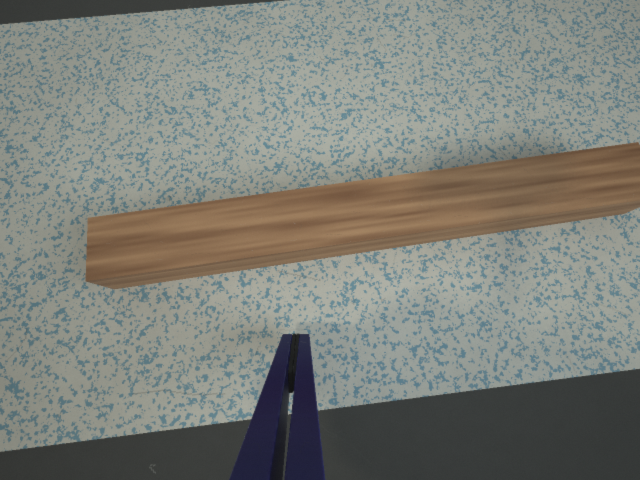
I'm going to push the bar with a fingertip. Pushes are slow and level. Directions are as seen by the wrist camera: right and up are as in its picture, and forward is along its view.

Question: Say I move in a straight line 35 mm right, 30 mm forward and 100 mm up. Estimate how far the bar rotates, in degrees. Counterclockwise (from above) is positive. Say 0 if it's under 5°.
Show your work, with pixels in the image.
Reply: The push goes from (296, 342) to (363, 147).
In the image, it goes mostly up.
The center of mass is at (376, 215).
The push's line passes left of the center of mass.
Pushing up, left of the center of mass, turns it clockwise.
Answer: -23
